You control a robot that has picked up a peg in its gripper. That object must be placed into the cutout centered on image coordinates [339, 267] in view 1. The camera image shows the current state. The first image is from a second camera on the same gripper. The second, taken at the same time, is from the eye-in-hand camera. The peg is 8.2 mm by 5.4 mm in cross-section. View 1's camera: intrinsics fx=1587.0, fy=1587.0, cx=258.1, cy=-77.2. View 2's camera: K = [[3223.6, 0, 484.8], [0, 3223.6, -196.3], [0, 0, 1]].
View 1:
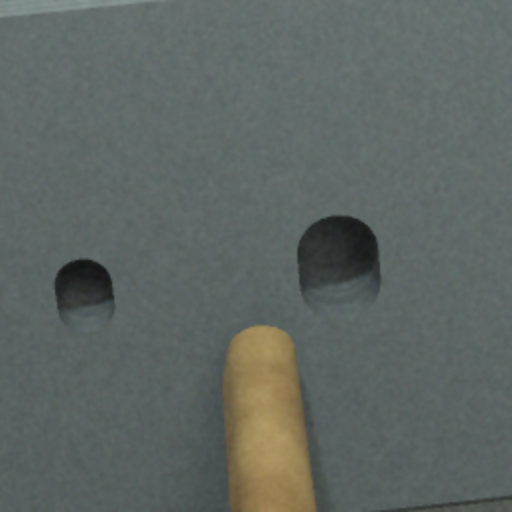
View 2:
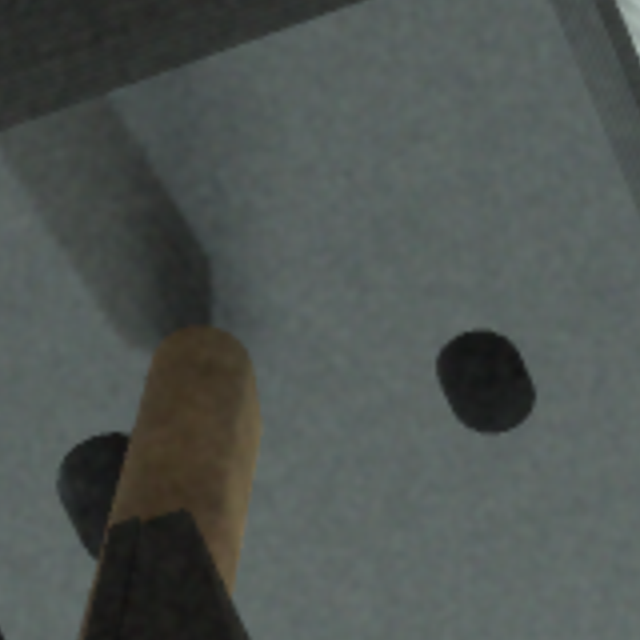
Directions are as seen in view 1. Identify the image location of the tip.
(258, 364)
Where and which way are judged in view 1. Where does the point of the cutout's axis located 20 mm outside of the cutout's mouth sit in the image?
(370, 412)
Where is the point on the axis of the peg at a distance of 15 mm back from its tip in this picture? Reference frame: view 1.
(272, 506)
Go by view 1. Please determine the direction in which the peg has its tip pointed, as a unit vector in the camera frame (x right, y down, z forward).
[-0.07, -0.42, 0.91]
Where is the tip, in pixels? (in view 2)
(206, 396)
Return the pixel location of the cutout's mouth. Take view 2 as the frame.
(128, 505)
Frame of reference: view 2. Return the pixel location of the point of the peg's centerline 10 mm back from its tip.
(186, 485)
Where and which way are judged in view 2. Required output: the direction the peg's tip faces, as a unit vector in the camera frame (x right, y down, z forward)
[0.01, -0.26, 0.97]
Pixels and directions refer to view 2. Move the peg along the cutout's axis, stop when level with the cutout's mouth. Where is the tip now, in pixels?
(208, 368)
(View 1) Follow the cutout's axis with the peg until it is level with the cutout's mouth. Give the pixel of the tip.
(256, 346)
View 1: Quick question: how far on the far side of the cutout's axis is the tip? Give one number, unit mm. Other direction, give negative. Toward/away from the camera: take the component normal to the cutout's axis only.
5.8
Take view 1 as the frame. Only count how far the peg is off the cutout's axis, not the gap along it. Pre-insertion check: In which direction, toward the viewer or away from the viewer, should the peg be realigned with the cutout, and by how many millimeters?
Toward the viewer, 5.8 mm
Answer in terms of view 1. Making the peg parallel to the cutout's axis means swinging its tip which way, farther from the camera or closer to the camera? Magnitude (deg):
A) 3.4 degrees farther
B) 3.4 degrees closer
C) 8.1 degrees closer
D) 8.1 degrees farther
D
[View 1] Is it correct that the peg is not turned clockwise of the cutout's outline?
No
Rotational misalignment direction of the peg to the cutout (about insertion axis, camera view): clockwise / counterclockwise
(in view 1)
clockwise
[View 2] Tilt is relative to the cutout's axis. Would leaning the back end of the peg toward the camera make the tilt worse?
Yes
